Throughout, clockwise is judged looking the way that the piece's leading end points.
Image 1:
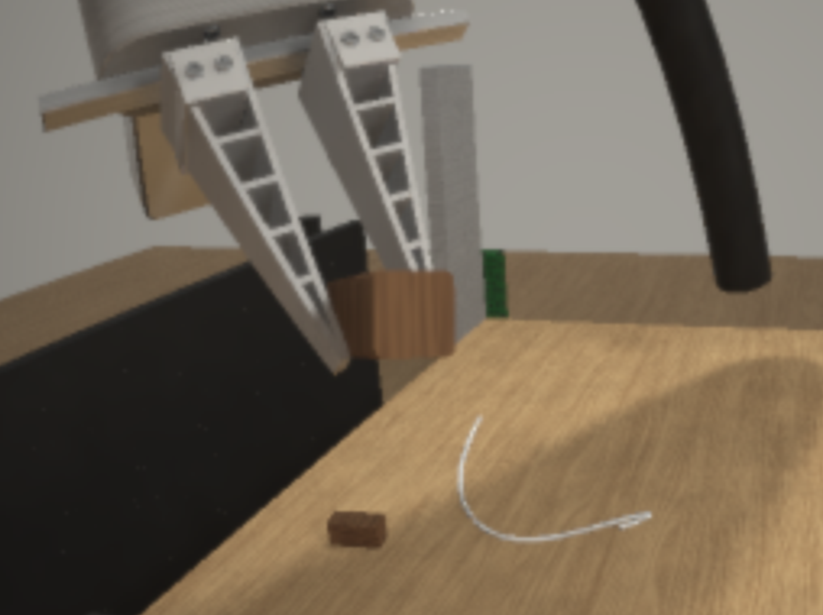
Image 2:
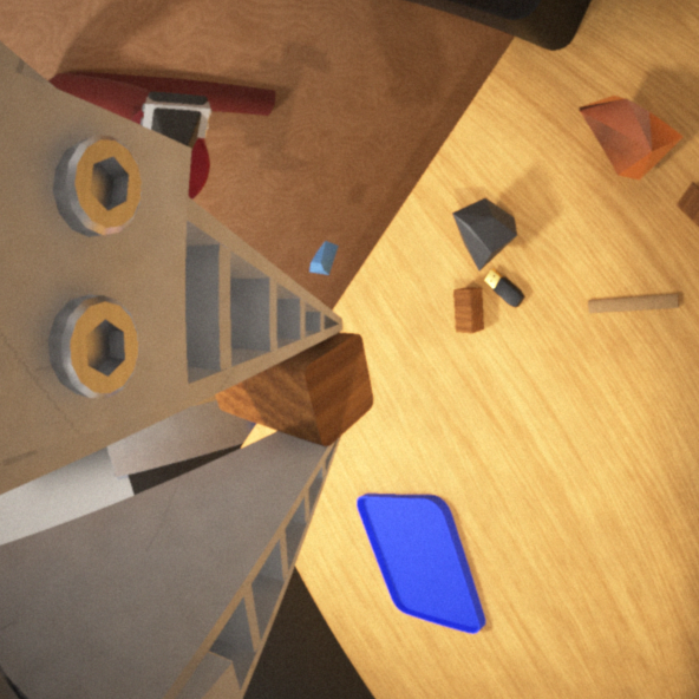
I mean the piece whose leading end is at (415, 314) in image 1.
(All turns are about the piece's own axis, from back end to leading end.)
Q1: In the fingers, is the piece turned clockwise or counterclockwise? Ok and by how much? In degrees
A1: counterclockwise, 18°
